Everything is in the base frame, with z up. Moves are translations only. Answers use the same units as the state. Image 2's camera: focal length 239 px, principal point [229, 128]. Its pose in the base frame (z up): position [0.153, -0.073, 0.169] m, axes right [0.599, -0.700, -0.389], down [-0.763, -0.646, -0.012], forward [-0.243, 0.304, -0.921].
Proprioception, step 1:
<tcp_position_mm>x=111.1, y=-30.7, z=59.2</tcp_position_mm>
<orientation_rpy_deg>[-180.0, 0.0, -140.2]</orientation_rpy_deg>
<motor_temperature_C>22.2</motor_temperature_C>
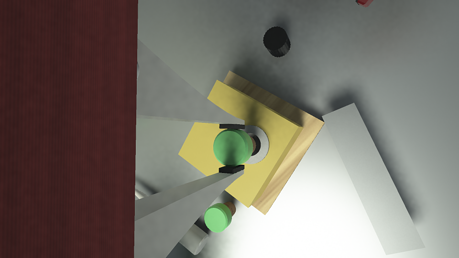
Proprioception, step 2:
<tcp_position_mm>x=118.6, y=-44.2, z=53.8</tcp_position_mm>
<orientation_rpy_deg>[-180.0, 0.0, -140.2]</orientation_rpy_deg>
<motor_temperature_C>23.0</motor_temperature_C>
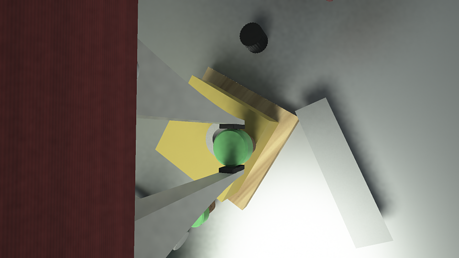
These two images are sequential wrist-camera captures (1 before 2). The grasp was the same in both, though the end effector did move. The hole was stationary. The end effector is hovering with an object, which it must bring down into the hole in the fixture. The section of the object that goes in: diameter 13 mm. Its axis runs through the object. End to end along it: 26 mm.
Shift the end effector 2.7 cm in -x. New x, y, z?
x=91.6, y=-44.2, z=53.8

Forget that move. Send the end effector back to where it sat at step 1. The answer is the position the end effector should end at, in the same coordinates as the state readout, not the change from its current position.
x=111.1, y=-30.7, z=59.2
